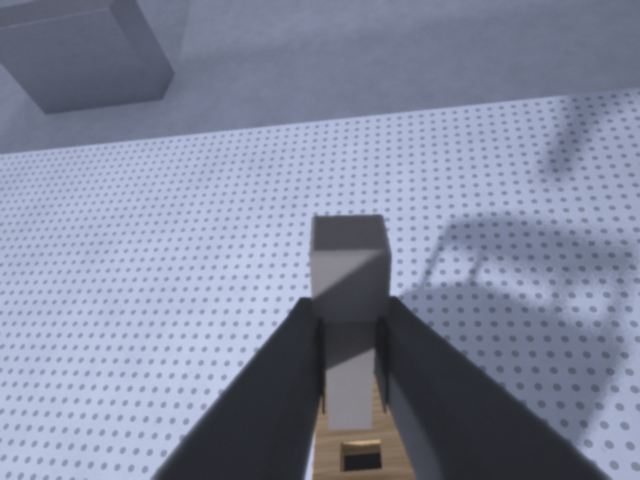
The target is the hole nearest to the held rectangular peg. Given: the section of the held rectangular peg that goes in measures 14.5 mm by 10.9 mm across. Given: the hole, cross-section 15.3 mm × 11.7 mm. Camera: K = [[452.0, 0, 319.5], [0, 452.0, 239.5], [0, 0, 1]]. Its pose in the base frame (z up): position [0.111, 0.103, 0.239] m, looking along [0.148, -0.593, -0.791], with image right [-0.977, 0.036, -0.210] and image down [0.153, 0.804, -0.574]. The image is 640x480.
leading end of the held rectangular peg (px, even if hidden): (349, 417)
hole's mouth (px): (360, 455)
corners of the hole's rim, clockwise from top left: (340, 443), (380, 439), (382, 468), (340, 472)
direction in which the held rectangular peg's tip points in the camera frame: [0.04, 0.85, 0.52]
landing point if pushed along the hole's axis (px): (359, 452)
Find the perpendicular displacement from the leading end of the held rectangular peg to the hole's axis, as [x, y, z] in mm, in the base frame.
[-0.5, 1.0, 0.4]
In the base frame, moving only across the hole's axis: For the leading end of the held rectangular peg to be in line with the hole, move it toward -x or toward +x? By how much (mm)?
0.5 mm -x
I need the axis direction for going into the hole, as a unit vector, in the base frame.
[0.00, 0.39, -0.92]
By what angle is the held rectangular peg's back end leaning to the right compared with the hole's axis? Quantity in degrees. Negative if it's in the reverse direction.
9.6
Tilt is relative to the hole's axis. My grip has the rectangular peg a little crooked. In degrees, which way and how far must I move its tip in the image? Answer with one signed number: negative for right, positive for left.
-9.6°
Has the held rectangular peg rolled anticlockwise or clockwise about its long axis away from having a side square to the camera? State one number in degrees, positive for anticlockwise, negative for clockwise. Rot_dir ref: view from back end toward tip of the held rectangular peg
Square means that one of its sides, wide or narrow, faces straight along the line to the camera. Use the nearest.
2.3
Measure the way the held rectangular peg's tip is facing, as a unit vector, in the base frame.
[0.17, 0.38, -0.91]
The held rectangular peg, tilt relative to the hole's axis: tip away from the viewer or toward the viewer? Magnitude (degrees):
2.5 deg away
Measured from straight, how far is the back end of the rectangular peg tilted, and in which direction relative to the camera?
2.5°, toward the camera
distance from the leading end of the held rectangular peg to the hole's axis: 1.2 mm
